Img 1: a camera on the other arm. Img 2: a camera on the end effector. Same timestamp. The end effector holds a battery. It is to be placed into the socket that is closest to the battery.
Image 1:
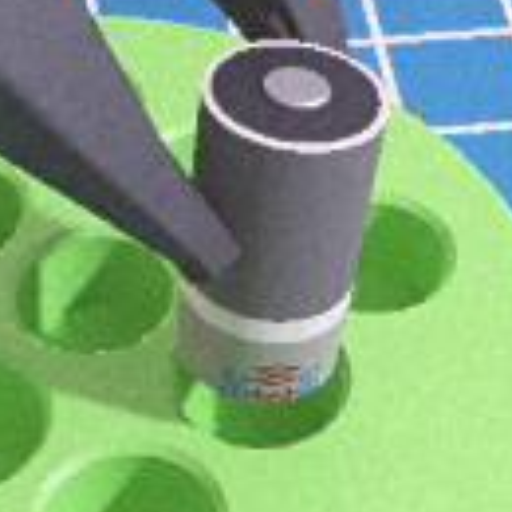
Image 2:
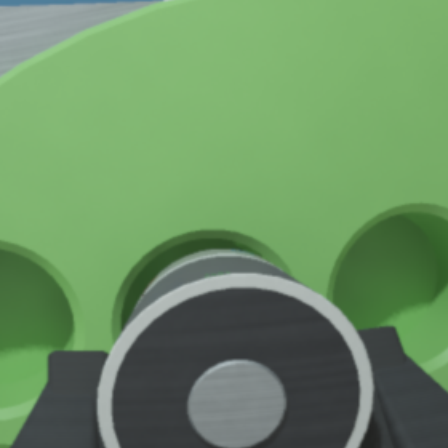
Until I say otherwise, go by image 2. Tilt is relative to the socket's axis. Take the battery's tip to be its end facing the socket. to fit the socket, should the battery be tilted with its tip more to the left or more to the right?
left

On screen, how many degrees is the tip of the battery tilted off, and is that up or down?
2.1°, down
